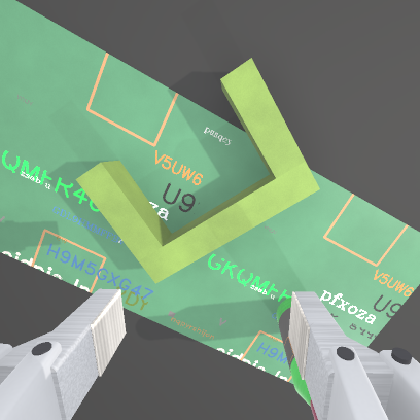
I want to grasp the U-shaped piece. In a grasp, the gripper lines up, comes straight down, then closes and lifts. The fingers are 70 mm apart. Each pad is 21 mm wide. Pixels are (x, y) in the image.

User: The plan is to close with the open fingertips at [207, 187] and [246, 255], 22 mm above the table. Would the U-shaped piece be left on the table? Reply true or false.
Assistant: false
